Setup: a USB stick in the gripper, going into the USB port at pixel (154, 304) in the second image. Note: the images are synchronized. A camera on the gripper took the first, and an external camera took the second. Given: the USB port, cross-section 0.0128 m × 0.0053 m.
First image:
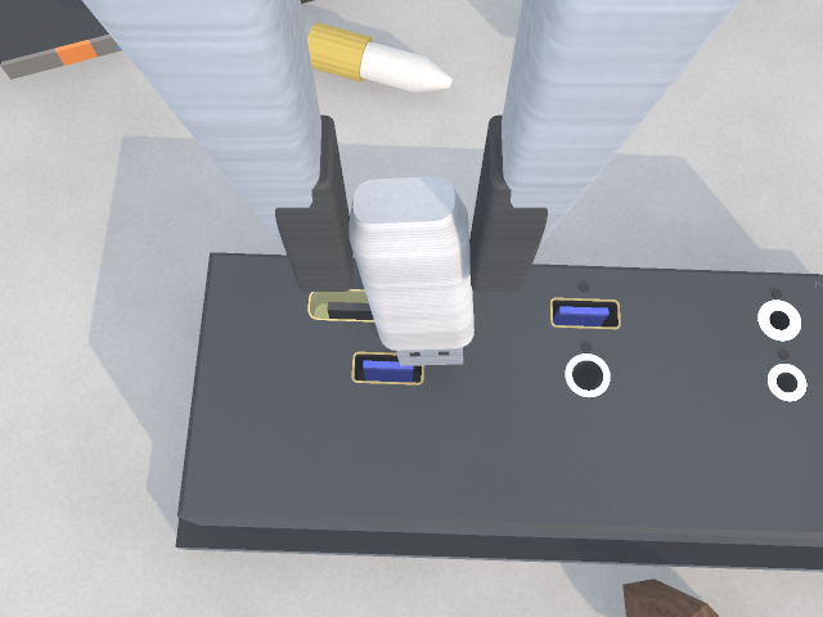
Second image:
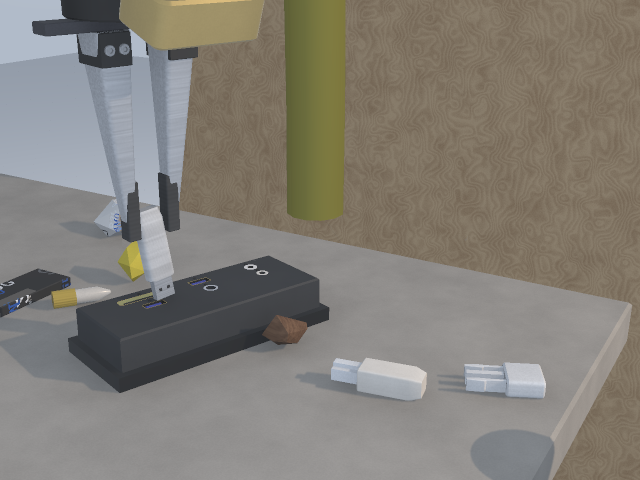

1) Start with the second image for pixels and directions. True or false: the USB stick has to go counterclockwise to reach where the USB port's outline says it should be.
False.
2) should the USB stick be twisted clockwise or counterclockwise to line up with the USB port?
clockwise
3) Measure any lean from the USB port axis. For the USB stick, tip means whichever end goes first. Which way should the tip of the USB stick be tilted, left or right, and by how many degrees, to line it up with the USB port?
Left, 8.6 degrees
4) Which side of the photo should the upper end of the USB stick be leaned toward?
The right.
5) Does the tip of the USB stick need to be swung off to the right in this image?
No.
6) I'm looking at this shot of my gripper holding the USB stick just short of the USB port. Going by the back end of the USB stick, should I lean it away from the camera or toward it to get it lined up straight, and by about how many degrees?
Toward the camera, 2.5°
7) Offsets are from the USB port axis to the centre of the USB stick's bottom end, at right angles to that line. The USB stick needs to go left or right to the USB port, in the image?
Left
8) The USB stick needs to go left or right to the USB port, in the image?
Left
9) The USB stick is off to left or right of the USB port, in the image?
Right
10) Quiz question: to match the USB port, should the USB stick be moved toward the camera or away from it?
Toward it
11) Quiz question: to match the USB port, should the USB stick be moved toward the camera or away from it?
Toward it
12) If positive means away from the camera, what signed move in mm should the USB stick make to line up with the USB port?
-6.2 mm
